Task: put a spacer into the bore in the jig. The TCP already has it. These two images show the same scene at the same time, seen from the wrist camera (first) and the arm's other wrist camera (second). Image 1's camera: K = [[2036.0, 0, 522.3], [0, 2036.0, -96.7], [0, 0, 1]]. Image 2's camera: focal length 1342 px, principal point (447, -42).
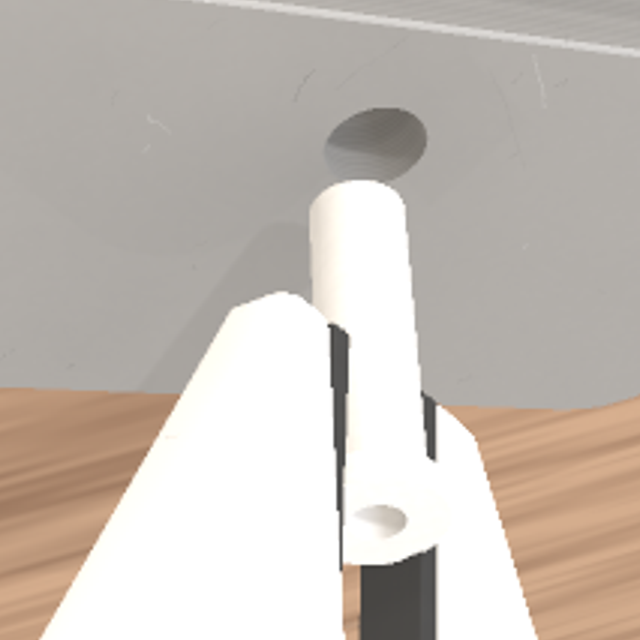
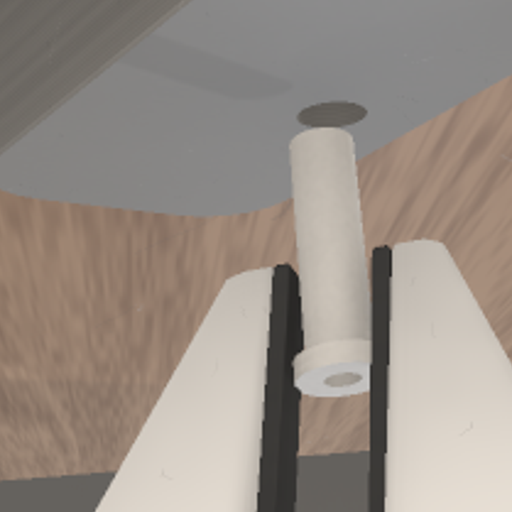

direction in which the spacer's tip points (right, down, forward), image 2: [-0.14, -0.80, 0.59]
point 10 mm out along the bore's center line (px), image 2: (338, 209)
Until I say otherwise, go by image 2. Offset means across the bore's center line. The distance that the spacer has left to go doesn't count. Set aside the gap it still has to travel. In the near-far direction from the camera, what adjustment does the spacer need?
Move it farther from the camera.
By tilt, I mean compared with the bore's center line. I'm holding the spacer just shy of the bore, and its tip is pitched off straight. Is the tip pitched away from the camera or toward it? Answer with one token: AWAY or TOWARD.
AWAY
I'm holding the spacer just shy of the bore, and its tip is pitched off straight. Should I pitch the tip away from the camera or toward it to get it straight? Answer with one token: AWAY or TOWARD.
TOWARD
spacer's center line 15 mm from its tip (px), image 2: (334, 286)
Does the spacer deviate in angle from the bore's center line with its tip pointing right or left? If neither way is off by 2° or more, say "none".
none
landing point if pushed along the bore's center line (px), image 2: (318, 106)
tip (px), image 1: (356, 213)
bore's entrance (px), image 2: (332, 115)
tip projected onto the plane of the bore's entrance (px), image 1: (345, 172)
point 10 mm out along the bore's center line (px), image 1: (408, 255)
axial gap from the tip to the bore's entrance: 3.9 mm
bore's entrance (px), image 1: (375, 147)
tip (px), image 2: (321, 143)
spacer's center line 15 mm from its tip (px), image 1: (369, 397)
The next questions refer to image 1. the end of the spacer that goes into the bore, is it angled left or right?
right
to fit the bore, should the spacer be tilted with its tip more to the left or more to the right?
left
